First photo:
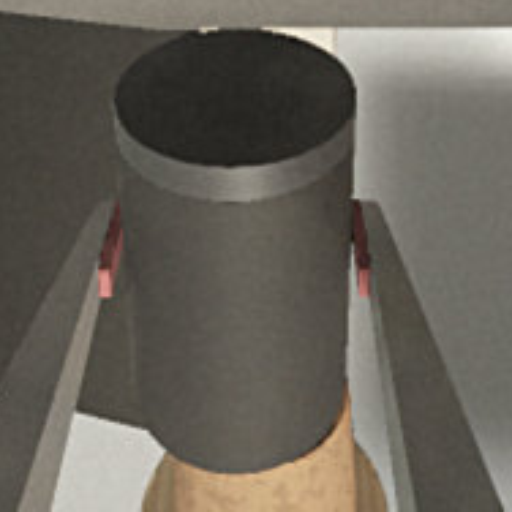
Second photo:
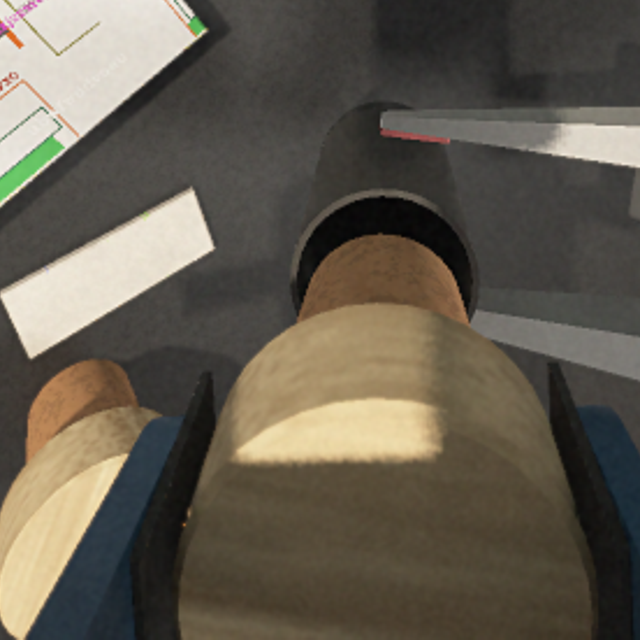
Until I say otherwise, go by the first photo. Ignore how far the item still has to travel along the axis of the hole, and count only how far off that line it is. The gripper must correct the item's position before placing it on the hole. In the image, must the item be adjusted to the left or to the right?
To the left
